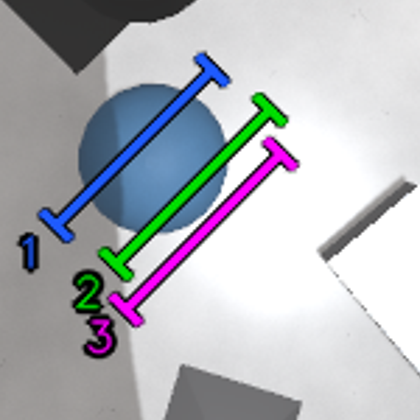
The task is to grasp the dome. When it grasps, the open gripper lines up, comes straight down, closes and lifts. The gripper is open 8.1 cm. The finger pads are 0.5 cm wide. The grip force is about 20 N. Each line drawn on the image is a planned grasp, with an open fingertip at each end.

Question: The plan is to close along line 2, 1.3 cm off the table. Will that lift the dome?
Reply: No
